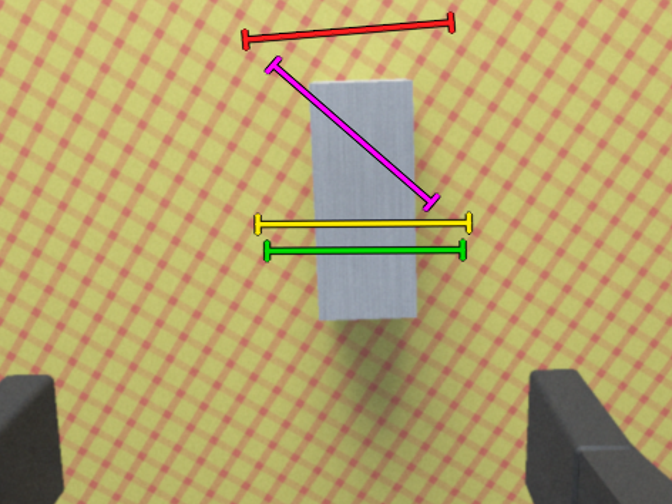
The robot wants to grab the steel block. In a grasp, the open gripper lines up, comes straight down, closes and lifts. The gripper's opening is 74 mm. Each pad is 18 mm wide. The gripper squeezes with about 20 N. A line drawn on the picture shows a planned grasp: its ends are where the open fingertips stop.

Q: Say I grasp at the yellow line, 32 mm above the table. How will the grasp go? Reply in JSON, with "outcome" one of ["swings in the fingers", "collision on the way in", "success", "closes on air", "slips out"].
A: {"outcome": "success"}
